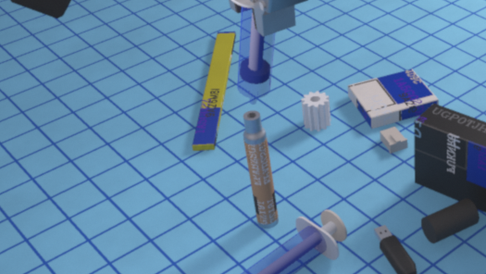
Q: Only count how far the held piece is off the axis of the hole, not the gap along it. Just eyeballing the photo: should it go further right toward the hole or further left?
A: It should go further left.

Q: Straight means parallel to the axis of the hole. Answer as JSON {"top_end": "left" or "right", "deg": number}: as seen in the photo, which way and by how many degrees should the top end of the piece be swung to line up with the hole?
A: {"top_end": "left", "deg": 9.3}

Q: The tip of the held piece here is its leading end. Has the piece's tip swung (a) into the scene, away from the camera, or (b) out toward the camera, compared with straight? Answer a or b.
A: a

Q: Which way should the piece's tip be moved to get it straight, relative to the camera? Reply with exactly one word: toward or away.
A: toward
